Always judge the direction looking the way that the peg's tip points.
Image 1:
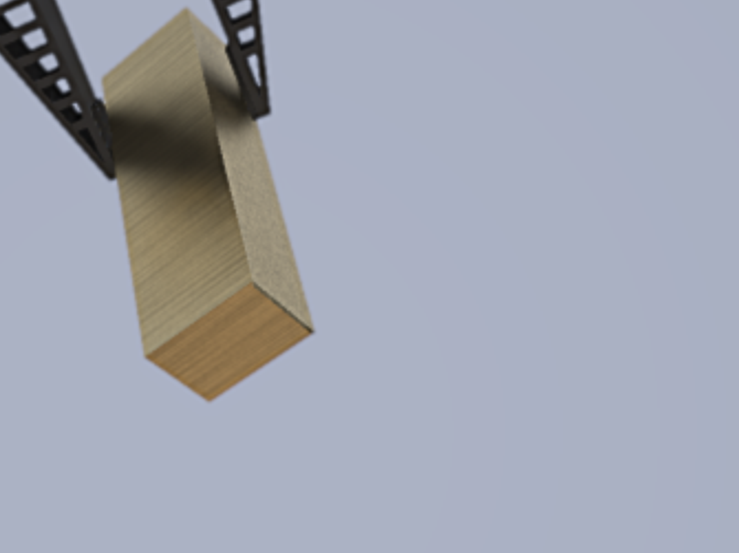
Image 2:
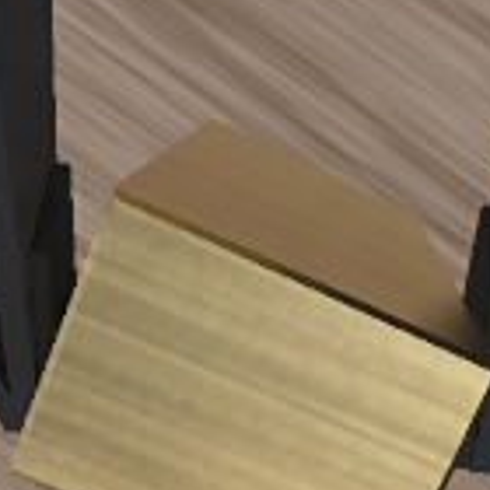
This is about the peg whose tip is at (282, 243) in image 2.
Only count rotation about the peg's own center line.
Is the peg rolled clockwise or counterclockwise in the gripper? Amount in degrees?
clockwise, 19°
